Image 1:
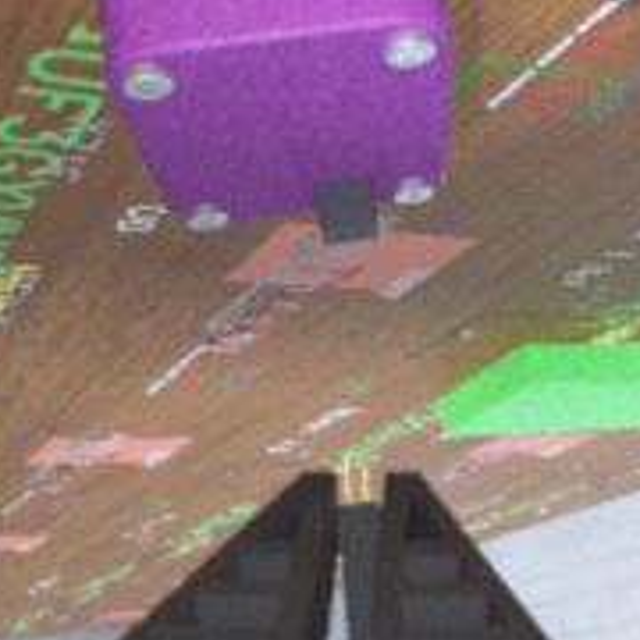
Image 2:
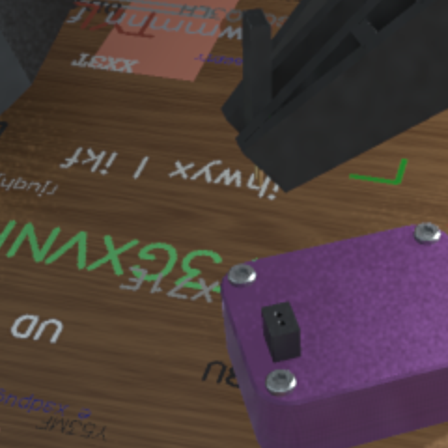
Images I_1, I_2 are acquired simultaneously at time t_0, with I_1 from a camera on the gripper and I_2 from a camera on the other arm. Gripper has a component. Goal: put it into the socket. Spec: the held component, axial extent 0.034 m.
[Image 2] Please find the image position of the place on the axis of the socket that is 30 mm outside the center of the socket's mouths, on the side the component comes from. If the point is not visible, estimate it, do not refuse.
(273, 209)

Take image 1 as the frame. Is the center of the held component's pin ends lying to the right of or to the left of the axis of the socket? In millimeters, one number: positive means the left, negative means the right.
4

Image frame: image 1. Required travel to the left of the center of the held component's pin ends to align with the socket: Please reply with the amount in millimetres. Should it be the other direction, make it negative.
-4

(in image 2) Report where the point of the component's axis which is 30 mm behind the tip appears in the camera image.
(256, 40)

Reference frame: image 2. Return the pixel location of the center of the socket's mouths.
(280, 318)

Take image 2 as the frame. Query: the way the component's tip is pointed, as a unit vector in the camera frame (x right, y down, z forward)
[-0.05, 0.75, 0.66]

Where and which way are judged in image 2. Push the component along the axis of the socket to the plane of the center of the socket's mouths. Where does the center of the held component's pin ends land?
(267, 307)

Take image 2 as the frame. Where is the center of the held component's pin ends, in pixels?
(258, 181)

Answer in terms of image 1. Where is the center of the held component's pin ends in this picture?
(353, 457)

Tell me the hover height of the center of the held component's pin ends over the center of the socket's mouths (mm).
34 mm

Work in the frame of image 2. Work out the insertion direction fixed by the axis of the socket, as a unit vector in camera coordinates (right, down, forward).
[0.00, 0.72, 0.70]

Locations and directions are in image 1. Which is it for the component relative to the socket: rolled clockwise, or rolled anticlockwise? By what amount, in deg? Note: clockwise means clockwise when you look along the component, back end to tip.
Unclear from this view: somewhere between 17 deg clockwise and 17 deg anticlockwise. A closer look or another angle would help.

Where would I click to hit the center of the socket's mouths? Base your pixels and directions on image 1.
(350, 234)

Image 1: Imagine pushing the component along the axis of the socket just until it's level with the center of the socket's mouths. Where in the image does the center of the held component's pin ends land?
(326, 242)

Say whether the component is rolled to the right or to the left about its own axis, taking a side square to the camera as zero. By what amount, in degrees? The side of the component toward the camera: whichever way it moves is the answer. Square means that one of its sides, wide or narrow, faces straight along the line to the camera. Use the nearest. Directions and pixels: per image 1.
Unclear from this view: probably between 16 deg left and 53 deg right. A closer look or another angle would help.

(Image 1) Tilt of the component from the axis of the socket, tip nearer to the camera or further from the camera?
further

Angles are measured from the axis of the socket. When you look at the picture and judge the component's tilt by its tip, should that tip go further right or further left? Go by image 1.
The tip should go further left.

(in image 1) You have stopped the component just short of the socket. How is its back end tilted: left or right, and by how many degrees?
Left, 2°

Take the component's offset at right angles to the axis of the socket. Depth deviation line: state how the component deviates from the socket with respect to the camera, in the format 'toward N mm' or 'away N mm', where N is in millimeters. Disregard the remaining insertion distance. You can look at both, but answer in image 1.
away 2 mm

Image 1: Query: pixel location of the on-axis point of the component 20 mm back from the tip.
(365, 593)

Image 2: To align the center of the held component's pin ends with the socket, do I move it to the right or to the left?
right
